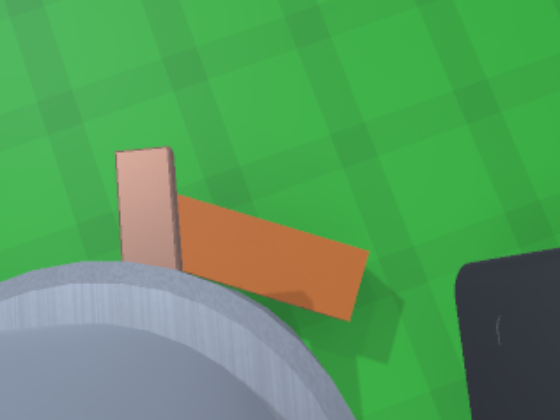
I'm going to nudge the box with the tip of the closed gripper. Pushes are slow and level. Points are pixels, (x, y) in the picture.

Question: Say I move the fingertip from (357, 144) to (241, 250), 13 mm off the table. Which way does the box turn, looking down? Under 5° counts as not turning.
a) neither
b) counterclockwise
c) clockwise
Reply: b
